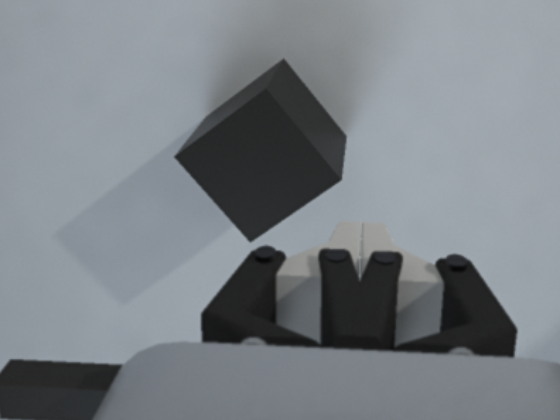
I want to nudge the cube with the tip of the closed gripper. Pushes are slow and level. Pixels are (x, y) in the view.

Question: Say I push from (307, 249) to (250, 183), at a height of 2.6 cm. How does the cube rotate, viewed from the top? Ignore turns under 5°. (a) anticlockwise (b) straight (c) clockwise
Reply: c
